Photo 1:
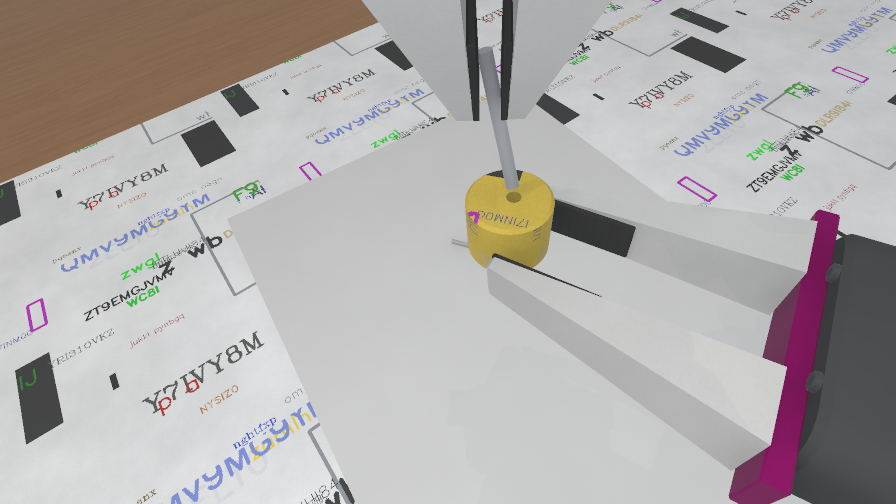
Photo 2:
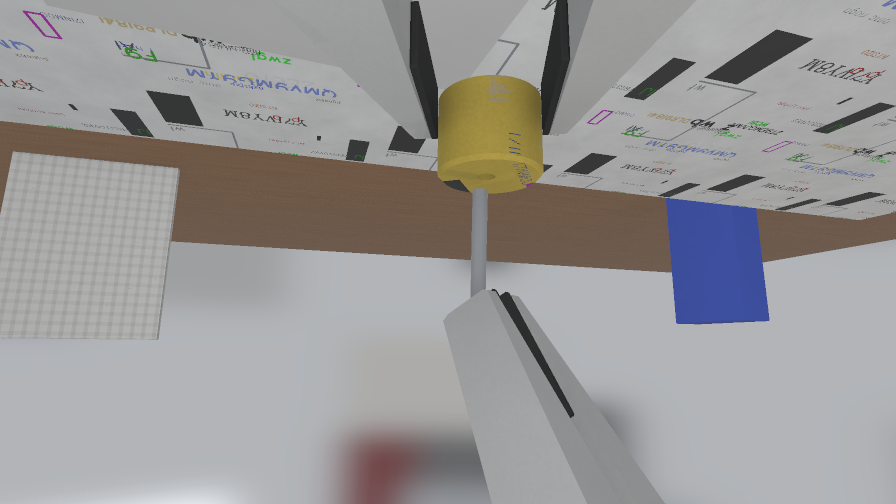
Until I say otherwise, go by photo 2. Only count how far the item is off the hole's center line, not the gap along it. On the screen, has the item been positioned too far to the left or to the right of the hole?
It has been positioned too far to the left.
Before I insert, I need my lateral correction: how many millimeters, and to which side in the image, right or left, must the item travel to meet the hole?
1.6 mm, right
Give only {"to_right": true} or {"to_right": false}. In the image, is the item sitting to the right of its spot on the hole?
{"to_right": false}
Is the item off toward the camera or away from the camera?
away from the camera
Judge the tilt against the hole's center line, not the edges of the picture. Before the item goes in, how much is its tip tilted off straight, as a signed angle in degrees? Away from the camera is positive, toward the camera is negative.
-13.3°
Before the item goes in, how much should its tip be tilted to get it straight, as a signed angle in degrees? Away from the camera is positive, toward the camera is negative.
+13.3°
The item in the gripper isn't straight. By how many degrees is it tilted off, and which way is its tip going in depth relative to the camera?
13.3°, tip toward the camera
